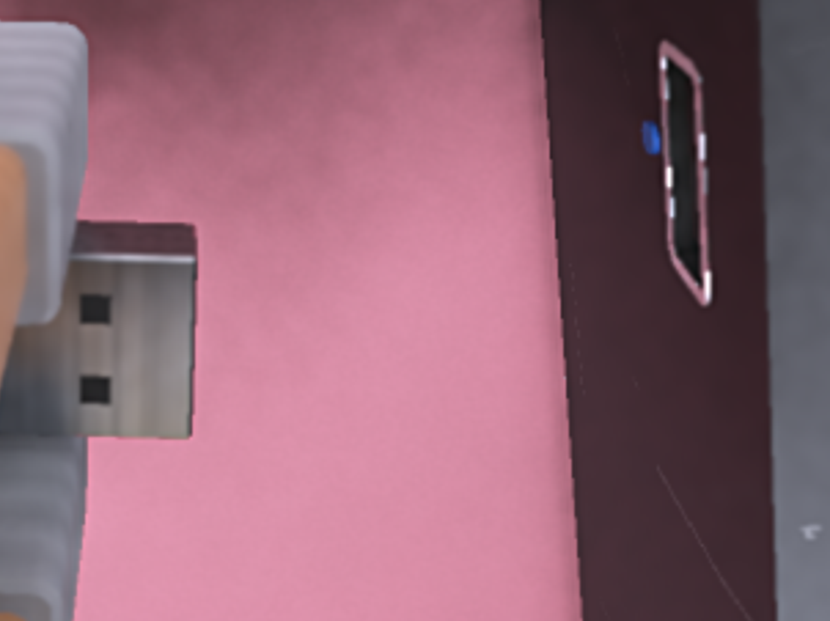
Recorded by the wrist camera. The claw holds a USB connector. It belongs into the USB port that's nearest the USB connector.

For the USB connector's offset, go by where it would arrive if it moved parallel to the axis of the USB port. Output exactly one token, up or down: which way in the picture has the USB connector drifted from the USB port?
down

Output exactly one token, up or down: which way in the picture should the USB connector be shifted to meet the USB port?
up

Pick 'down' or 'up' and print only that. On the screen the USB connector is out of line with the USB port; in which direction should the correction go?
up

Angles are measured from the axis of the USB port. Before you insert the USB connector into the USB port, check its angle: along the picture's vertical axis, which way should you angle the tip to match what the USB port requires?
Up

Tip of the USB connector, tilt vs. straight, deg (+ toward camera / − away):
-8.8°

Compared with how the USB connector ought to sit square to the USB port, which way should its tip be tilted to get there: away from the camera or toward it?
Toward it
